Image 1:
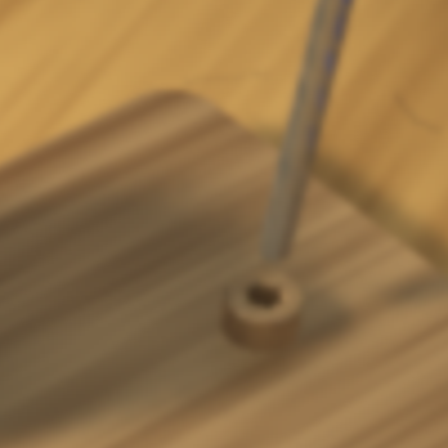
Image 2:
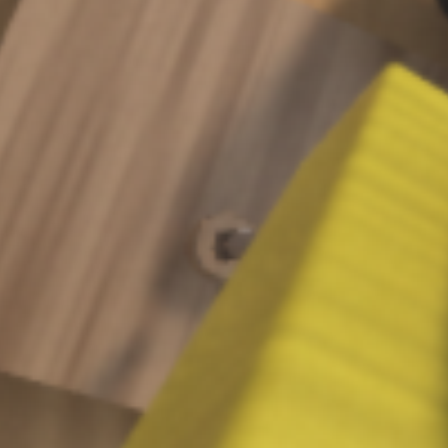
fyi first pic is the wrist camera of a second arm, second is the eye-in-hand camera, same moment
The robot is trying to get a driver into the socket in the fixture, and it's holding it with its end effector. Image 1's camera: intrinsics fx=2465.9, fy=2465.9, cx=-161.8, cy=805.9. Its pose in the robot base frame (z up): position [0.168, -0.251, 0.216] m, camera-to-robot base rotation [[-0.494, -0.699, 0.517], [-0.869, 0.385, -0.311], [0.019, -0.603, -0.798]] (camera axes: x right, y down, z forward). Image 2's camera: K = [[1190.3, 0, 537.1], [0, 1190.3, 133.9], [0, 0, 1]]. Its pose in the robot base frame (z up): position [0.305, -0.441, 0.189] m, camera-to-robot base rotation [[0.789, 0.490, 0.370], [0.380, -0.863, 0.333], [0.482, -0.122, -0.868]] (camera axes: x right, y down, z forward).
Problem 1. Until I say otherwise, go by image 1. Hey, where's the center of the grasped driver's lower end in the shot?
(273, 253)
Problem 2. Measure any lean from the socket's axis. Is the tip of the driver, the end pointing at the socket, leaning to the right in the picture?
No
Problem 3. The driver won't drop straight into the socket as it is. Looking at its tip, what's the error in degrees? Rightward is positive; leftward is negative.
-2°
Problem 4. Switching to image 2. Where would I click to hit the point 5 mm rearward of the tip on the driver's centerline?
(248, 244)
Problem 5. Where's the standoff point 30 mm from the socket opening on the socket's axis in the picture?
(290, 236)
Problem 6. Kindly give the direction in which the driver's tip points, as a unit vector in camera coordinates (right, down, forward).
[-0.47, 0.07, 0.88]
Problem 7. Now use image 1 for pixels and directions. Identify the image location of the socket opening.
(264, 294)
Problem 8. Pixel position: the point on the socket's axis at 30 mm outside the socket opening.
(306, 88)
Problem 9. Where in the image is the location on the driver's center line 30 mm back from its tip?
(326, 34)
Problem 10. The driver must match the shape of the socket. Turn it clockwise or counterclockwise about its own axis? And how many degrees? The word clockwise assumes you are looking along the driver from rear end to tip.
Hard to tell from this view: probably between 16 degrees clockwise and 22 degrees counterclockwise. A closer look or another angle would help.
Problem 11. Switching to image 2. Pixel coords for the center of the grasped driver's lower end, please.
(239, 244)
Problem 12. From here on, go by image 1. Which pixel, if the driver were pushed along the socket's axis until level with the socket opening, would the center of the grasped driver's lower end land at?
(265, 294)
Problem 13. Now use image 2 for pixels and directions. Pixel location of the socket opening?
(228, 246)
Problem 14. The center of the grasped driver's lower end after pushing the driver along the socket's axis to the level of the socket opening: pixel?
(227, 246)
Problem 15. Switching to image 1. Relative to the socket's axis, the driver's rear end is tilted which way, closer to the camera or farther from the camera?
Farther
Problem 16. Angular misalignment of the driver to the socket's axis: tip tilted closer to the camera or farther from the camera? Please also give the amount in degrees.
Closer, 3 degrees
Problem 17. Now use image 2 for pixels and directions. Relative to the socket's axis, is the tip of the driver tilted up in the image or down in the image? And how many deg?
Hard to tell from this view: somewhere between 17 degrees up and 11 degrees down. A closer look or another angle would help.
